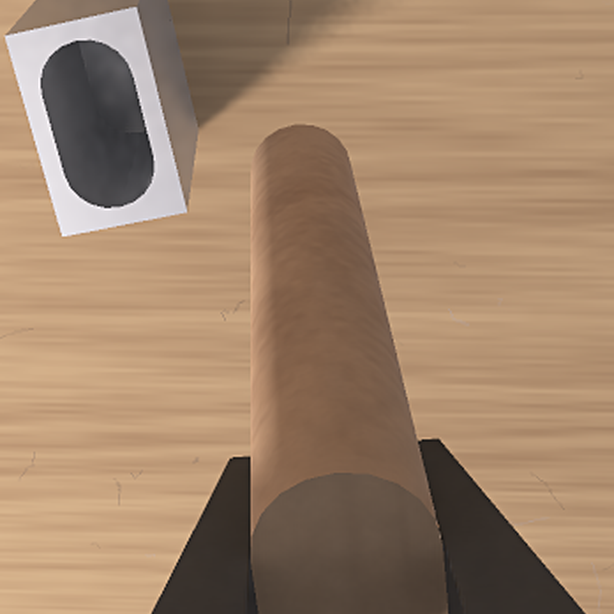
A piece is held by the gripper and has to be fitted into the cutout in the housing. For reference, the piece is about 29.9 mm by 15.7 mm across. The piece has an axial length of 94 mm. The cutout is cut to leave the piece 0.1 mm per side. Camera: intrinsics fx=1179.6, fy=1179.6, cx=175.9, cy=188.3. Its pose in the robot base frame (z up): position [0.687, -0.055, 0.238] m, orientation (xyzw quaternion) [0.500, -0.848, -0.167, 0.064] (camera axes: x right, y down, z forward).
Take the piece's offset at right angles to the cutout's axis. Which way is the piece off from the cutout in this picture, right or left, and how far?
Right, 35.6 mm

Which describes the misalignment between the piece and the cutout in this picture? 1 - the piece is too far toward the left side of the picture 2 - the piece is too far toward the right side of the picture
2

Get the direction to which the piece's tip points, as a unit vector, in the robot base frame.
[0.00, 0.00, -1.00]

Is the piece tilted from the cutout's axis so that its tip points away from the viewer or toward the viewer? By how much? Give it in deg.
0°

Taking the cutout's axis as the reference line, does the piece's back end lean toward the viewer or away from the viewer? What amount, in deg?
0°

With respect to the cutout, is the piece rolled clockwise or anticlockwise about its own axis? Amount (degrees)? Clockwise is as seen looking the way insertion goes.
clockwise, 5°

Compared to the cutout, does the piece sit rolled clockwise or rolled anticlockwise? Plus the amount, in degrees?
clockwise, 5°

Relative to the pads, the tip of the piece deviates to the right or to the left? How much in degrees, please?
0°

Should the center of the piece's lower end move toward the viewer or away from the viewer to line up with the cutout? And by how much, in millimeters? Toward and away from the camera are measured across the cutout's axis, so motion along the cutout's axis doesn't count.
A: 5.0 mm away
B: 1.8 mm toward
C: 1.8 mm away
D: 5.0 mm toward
D

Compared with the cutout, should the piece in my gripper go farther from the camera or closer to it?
It should go closer to the camera.

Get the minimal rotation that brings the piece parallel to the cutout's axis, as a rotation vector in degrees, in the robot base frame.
[0, 0, 0]

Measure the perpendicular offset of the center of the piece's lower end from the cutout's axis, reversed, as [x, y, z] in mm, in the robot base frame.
[25.0, 25.8, 0.0]

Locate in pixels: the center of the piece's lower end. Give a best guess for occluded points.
(305,214)

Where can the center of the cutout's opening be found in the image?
(98,126)

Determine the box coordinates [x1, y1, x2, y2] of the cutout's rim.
[41, 40, 153, 207]

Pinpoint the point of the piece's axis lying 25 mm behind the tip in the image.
(313,280)

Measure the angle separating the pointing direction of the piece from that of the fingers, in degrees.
0°

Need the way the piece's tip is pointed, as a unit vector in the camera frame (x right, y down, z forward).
[0.06, -0.35, 0.94]

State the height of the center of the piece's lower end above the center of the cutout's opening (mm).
16.0 mm

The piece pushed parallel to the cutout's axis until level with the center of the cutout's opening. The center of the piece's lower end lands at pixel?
(301,180)
